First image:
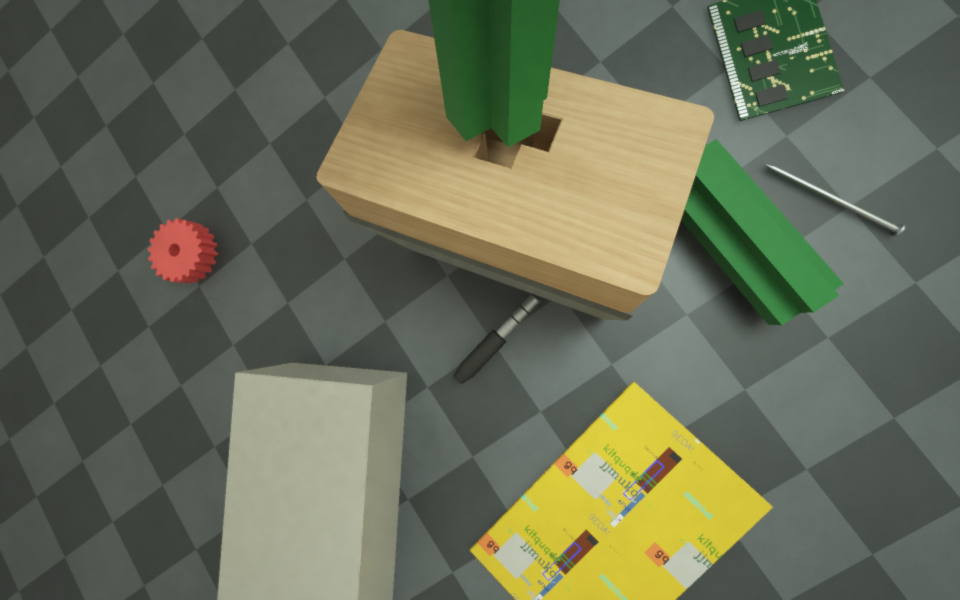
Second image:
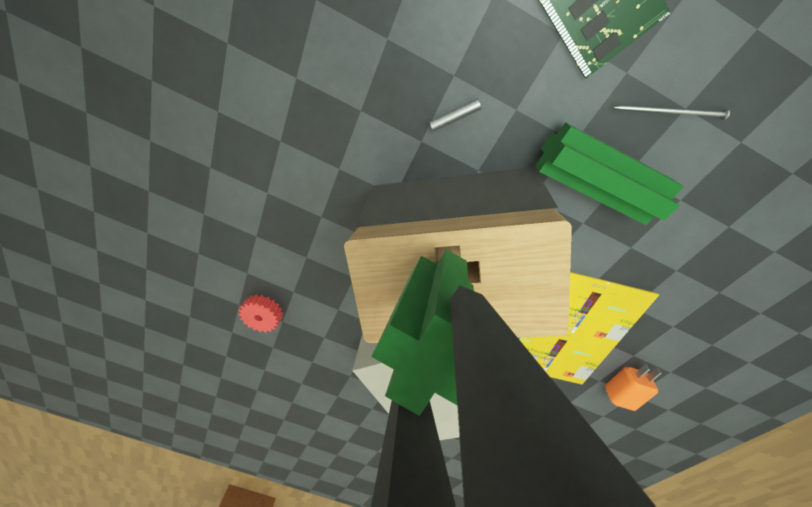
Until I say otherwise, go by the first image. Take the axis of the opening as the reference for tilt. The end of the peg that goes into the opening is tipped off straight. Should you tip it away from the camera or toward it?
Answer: away
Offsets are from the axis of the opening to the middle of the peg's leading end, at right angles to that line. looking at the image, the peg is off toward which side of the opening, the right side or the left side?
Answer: the left side
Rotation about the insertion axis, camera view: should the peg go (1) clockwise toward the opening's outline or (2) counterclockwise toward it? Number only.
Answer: 2
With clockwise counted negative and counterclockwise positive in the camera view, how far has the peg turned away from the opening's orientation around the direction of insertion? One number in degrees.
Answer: -35°
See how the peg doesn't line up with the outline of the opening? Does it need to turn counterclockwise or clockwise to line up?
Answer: counterclockwise
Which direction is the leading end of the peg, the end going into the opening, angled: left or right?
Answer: left
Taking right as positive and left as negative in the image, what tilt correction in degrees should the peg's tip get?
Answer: 4°
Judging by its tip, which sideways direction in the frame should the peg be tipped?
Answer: Right
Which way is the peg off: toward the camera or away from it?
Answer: Away from the camera, 1.7 mm.
